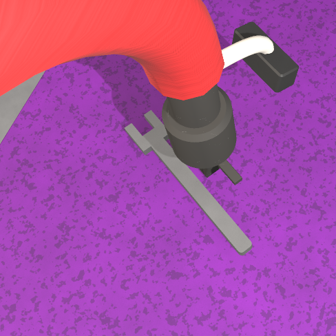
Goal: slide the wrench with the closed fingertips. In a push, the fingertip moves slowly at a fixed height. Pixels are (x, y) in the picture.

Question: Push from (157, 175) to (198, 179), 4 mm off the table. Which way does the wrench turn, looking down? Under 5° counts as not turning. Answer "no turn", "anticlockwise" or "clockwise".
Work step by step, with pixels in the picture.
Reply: In the picture, it goes mostly right.
The center of mass is at (185, 176).
The push's line passes through the center of mass.
Pushing right, through the center of mass, slides it with almost no turn.
Answer: no turn
